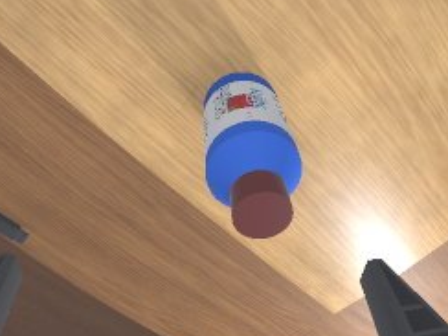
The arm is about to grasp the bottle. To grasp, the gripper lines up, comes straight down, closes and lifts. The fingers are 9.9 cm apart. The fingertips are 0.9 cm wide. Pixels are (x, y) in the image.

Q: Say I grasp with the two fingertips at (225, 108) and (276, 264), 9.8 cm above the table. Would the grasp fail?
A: No
